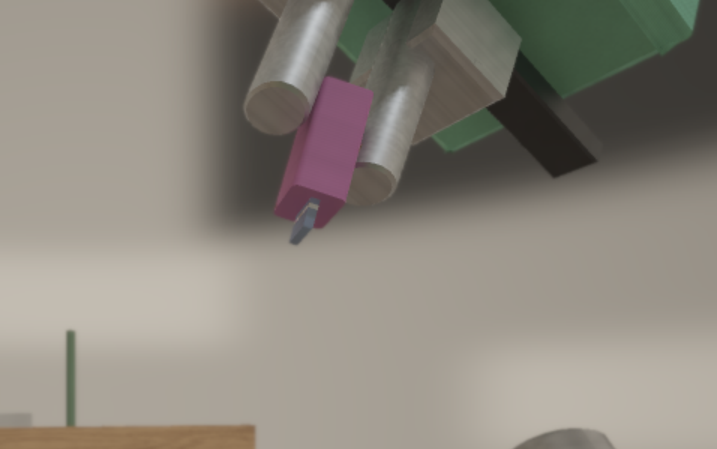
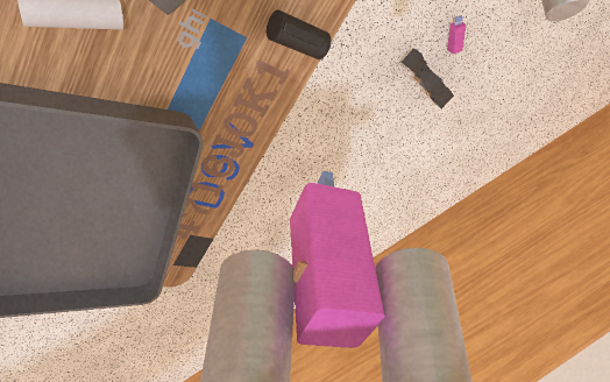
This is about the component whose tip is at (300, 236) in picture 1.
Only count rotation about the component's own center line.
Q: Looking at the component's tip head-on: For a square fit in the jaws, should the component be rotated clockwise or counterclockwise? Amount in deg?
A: clockwise, 21.6 degrees
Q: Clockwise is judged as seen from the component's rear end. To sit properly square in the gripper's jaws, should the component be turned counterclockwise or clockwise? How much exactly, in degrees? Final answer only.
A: counterclockwise, 21.6 degrees
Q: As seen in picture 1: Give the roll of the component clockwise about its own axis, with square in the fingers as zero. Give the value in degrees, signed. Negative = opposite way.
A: -21.6
